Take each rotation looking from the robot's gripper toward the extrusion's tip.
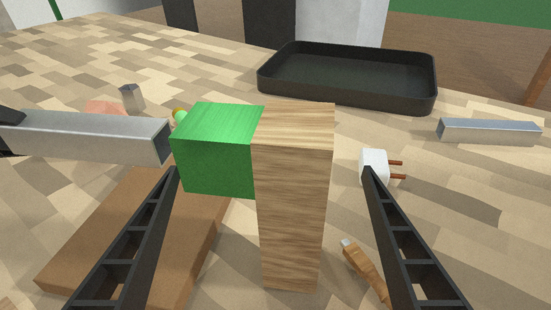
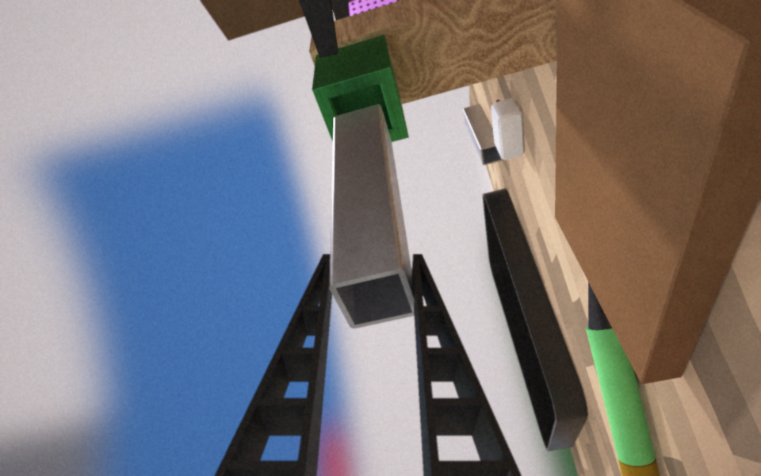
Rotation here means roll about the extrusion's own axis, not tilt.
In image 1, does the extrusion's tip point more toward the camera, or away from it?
toward
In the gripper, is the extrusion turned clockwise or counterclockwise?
counterclockwise
